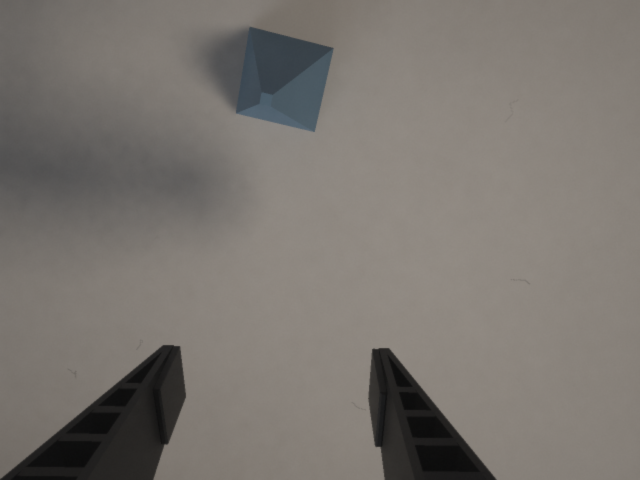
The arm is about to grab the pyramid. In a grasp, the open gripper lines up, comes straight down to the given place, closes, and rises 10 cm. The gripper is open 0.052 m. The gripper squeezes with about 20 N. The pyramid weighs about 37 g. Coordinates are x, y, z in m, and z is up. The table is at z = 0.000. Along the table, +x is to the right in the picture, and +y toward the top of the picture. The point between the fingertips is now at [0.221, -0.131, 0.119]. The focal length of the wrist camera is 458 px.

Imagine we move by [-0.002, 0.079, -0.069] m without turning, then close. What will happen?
It's held firmly, and lifts cleanly.

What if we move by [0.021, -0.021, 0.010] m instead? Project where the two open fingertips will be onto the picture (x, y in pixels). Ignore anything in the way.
[258, 454] and [445, 456]

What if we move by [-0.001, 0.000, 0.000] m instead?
[178, 371] and [365, 373]
